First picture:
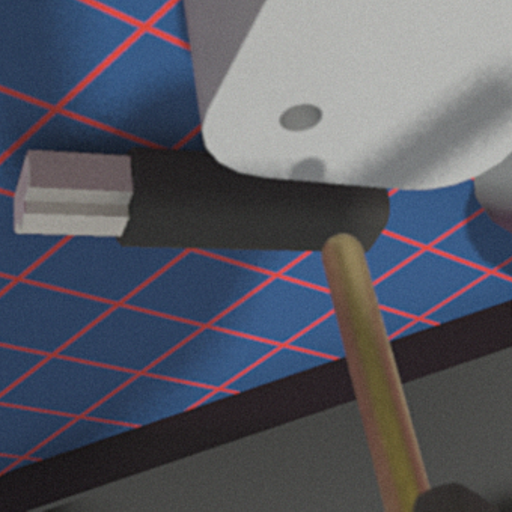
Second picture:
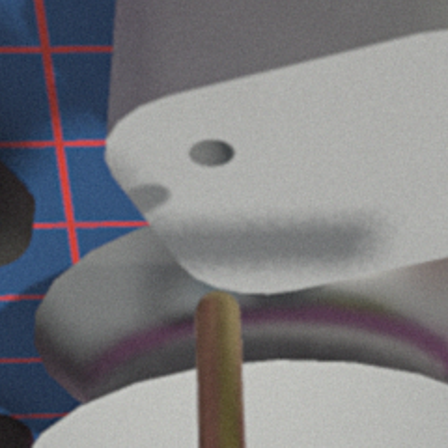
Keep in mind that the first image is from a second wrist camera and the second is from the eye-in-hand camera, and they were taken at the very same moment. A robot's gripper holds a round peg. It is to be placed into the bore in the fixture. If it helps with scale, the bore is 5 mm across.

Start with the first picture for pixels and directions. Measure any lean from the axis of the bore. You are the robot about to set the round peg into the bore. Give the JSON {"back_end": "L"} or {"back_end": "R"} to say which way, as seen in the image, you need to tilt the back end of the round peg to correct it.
{"back_end": "L"}

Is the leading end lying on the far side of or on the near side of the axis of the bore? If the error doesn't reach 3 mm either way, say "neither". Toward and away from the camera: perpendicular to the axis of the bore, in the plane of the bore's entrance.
neither

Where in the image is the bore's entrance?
(301, 117)

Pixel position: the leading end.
(338, 238)

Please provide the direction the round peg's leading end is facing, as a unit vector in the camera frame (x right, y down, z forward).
[-0.27, -0.74, 0.62]

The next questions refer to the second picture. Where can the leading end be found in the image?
(216, 293)

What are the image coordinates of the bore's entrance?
(211, 153)

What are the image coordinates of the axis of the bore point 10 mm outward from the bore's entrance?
(211, 234)

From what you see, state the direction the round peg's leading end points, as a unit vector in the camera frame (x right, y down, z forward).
[-0.08, -0.70, 0.71]

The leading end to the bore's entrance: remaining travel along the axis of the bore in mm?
16.0 mm

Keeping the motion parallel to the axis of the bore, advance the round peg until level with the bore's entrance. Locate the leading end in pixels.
(217, 159)

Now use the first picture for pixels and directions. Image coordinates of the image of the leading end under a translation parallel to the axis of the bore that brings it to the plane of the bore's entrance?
(311, 118)

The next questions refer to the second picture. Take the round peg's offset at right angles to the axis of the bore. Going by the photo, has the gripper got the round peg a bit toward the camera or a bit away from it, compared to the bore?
A bit away from the camera, 1.2 mm.
